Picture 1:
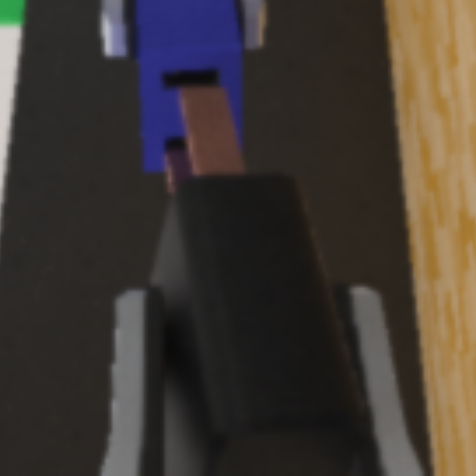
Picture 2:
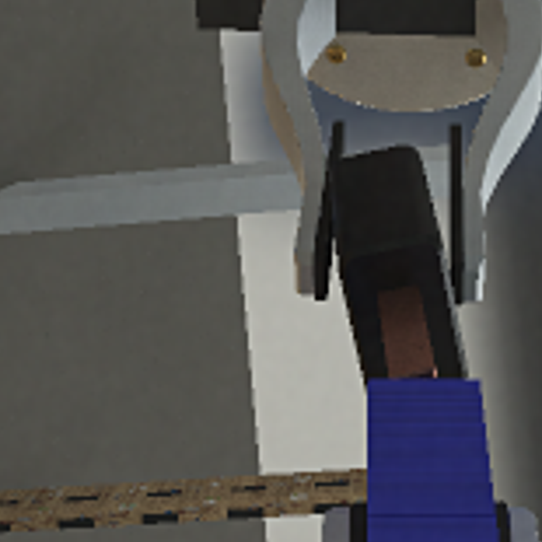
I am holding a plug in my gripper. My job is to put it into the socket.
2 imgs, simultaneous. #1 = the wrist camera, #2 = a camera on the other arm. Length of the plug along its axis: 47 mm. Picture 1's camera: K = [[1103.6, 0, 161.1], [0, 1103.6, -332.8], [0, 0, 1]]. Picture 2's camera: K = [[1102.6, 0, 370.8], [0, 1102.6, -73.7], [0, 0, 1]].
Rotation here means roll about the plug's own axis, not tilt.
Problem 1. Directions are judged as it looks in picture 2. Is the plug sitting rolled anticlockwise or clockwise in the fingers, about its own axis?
Anticlockwise
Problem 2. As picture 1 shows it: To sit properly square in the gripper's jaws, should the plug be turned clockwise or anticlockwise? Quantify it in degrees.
Anticlockwise, 11 degrees
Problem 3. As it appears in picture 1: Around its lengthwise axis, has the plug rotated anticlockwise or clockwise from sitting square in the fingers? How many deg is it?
Clockwise, 11 degrees
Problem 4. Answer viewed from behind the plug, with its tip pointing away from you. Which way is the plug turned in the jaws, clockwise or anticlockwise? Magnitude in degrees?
Clockwise, 11 degrees
